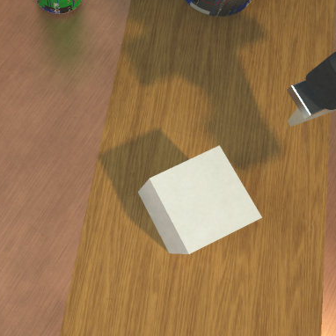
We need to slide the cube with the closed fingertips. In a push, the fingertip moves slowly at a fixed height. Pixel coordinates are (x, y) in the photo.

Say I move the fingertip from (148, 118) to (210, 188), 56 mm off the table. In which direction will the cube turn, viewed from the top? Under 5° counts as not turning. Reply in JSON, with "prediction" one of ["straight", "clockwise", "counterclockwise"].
{"prediction": "clockwise"}
